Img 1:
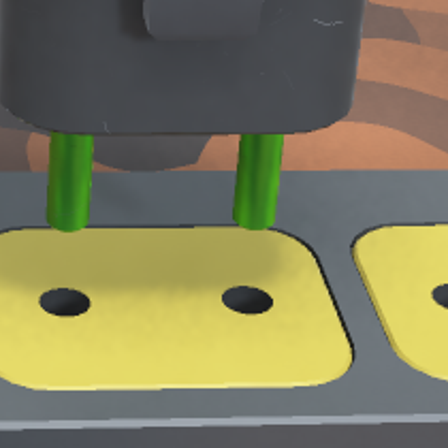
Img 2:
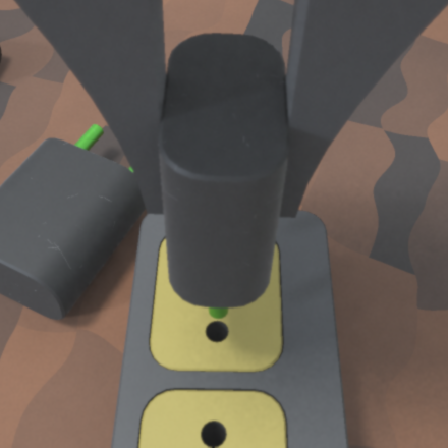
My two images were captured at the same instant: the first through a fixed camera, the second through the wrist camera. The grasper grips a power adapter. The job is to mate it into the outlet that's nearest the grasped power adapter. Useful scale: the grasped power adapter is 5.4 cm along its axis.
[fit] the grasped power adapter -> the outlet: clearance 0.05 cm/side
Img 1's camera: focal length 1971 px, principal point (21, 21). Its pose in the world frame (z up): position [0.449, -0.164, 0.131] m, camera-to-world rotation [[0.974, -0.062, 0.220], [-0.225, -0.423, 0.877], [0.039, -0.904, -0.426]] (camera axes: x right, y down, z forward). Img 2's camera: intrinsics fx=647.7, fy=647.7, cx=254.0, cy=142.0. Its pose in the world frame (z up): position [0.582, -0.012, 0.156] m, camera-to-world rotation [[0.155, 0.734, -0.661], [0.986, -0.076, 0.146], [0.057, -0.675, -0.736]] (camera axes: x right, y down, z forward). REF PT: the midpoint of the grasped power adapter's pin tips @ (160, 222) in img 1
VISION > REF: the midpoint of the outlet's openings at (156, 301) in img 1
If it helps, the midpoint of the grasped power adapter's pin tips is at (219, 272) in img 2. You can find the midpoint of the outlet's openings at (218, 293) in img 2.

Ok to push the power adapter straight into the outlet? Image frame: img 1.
Yes. It's lined up and straight, so push it straight in.
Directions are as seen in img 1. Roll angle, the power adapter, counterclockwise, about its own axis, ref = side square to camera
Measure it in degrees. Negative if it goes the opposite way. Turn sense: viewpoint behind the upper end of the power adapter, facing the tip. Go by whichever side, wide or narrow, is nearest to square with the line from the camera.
10.6
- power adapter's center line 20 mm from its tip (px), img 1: (174, 45)
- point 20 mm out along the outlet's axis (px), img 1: (170, 130)
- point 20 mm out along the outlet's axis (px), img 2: (219, 246)
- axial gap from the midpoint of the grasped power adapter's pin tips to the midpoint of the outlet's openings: 9 mm
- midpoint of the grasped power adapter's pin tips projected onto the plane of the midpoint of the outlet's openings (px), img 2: (218, 292)
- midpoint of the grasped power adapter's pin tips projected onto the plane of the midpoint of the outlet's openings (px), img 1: (154, 300)
